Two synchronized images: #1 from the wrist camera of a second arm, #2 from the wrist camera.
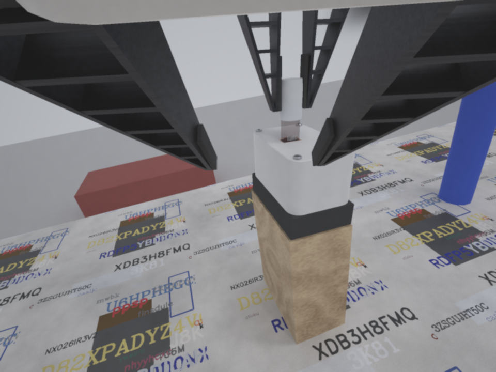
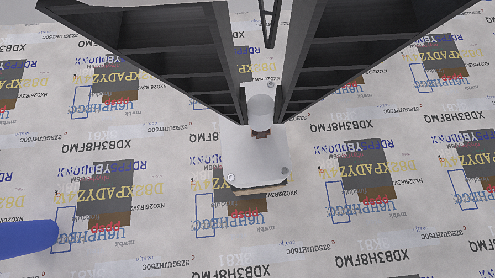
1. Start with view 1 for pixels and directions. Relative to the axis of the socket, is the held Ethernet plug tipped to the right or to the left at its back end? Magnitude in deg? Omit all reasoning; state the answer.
0°

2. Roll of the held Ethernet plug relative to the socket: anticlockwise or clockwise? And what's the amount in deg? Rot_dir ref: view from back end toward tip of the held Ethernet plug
0°

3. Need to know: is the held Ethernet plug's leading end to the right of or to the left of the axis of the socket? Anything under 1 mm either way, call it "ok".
ok
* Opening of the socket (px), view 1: [290, 139]
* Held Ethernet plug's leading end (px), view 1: [290, 139]
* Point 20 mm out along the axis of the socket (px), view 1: [290, 112]
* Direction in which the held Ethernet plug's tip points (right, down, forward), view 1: [0.05, 0.88, 0.46]
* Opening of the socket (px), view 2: [260, 129]
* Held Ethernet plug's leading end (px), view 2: [260, 129]
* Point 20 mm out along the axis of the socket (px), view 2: [260, 119]
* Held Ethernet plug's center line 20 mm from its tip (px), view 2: [260, 119]
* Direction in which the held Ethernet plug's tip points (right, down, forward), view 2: [0.06, 0.28, 0.96]
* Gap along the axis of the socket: 0 mm
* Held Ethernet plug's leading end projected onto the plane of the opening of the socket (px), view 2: [260, 129]
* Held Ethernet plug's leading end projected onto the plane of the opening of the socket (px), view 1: [290, 139]

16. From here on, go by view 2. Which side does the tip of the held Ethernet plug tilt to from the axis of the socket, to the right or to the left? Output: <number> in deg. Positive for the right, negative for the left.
0

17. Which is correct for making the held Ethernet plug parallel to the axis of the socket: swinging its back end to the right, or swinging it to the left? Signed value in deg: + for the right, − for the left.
0
